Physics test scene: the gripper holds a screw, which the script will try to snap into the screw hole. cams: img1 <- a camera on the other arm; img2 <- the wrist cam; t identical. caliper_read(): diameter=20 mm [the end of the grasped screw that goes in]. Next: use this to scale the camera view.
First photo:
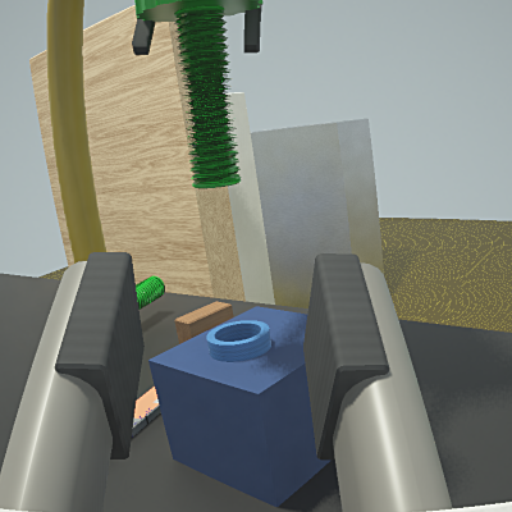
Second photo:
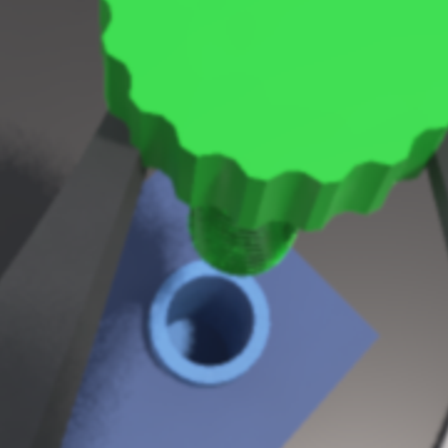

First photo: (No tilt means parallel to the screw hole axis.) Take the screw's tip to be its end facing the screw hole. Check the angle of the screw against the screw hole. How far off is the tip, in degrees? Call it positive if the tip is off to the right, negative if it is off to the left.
-3°
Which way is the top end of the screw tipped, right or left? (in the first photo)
It's tipped right.
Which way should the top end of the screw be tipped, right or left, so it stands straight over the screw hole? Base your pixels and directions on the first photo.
It should be tipped left.
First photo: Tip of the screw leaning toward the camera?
No
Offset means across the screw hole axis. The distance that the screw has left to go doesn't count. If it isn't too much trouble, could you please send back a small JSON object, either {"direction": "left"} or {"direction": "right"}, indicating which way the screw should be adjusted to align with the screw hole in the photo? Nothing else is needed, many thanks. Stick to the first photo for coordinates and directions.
{"direction": "left"}
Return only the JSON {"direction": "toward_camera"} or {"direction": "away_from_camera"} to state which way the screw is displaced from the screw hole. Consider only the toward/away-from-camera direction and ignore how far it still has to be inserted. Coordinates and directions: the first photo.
{"direction": "toward_camera"}
